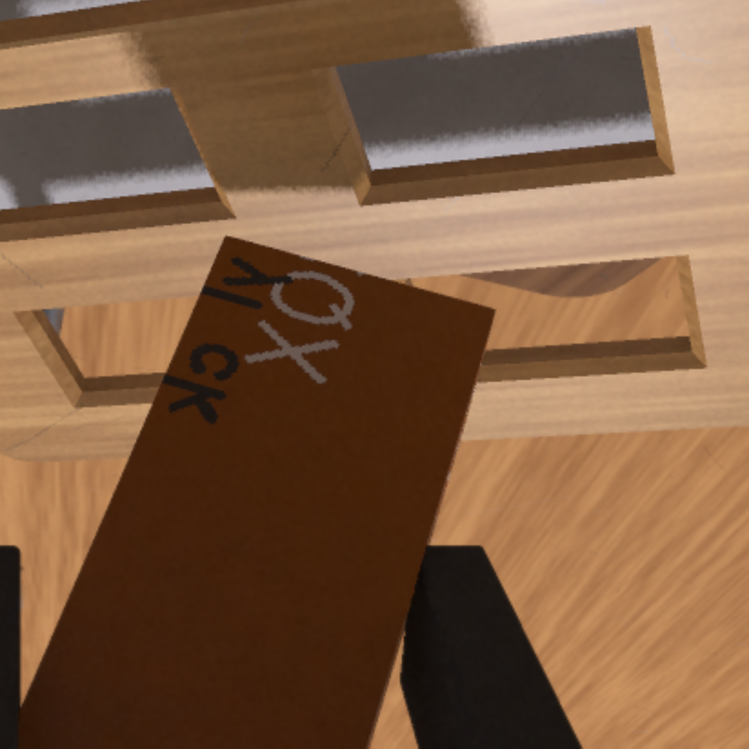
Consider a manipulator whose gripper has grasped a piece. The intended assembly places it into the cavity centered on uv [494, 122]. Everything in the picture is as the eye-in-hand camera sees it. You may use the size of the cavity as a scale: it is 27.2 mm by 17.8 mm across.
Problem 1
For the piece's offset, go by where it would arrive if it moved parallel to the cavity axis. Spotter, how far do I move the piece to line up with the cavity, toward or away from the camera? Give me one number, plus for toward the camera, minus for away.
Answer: +14.8 mm
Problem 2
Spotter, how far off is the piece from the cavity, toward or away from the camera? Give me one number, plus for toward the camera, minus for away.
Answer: -14.8 mm
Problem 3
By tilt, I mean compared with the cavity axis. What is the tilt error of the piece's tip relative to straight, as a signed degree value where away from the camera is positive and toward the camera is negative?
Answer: +7°
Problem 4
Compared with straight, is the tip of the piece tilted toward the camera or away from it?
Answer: The tip is tilted 7° away from the camera.
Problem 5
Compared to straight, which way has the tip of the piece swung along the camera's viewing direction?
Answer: Away from the camera
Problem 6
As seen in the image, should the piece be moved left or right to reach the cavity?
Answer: Right
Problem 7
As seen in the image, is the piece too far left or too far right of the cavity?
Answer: Too far left
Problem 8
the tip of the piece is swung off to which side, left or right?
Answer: right
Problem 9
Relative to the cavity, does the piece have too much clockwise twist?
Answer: Yes.
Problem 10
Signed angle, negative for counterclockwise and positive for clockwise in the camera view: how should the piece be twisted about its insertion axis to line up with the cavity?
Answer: -19°
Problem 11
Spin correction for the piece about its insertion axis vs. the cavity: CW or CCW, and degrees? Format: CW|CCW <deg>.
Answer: CCW 19
